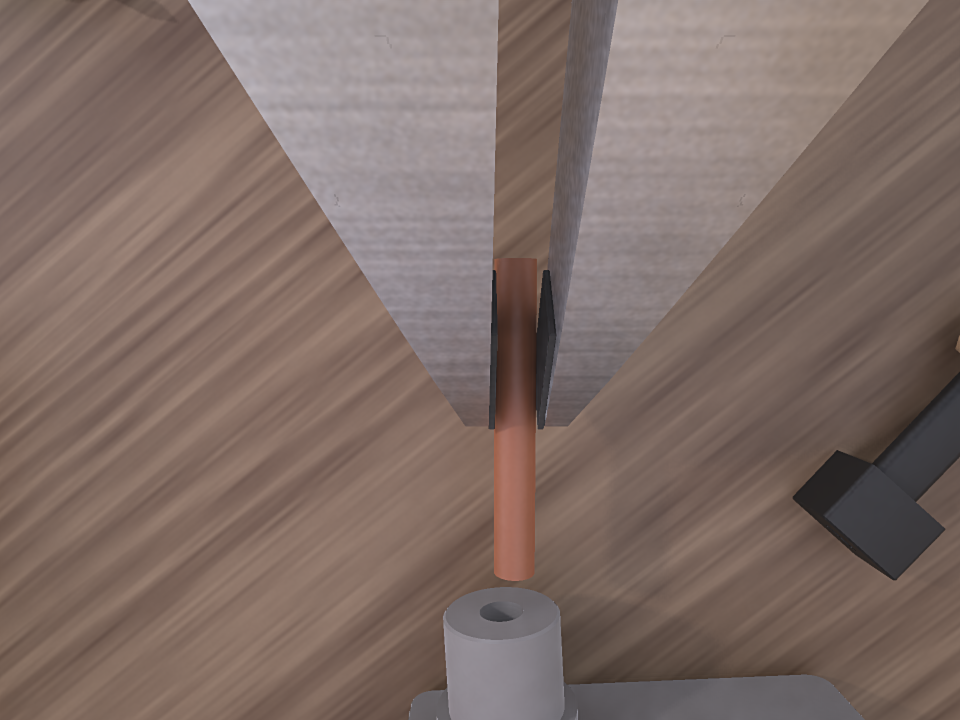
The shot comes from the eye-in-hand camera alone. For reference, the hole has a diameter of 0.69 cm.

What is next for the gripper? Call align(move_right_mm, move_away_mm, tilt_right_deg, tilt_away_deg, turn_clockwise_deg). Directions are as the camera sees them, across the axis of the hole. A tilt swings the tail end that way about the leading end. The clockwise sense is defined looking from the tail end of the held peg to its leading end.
align(-2.4, -1.8, -3, 1, 0)
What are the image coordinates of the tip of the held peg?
(514, 571)
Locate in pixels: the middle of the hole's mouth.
(501, 611)
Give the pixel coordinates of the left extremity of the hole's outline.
(479, 612)
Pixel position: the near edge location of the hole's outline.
(501, 621)
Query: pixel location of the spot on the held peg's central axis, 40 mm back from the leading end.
(515, 320)
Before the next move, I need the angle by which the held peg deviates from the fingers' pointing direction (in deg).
44 degrees
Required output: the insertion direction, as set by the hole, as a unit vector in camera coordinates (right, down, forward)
[0.06, 1.00, 0.07]
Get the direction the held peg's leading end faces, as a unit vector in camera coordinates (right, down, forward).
[0.00, 1.00, 0.09]
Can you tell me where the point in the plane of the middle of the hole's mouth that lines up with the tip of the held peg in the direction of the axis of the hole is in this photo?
(516, 605)
